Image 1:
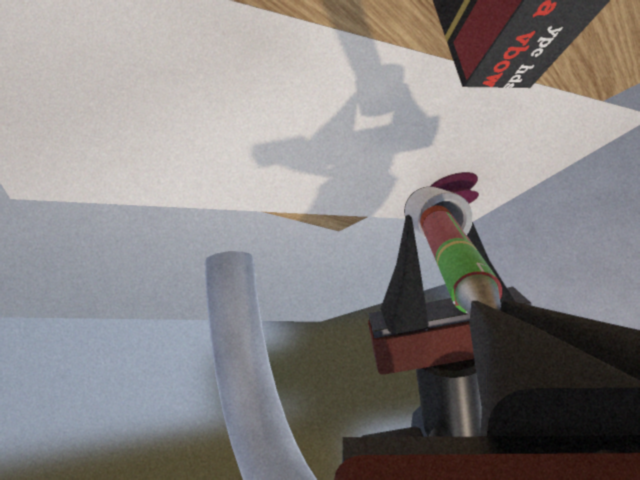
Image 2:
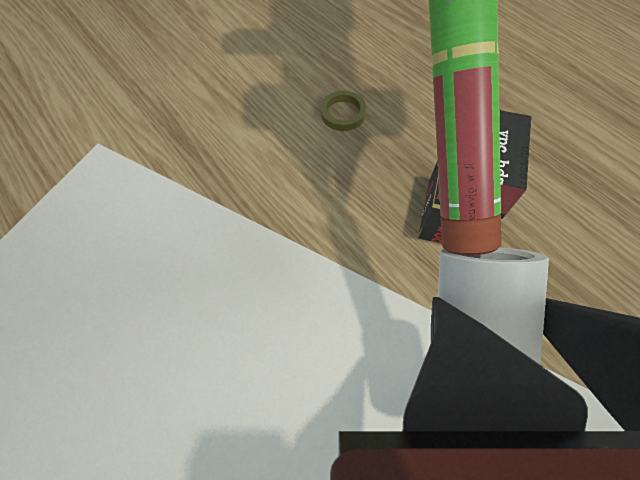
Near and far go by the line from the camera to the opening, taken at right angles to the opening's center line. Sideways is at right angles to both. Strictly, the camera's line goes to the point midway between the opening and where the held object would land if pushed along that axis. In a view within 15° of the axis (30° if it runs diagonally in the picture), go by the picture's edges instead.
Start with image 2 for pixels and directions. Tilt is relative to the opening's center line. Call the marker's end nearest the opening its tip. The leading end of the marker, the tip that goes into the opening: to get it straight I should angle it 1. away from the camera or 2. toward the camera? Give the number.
2
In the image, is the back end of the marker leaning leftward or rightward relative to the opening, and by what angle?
Leftward, 4°
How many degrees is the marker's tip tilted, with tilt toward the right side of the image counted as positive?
4°
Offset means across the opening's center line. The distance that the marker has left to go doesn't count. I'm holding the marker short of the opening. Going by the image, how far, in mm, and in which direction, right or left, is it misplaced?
6.0 mm, left
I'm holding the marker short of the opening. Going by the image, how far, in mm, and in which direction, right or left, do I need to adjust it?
6.0 mm, right
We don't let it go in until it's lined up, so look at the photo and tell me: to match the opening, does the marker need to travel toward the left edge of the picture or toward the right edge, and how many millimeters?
Toward the right edge, 6.0 mm
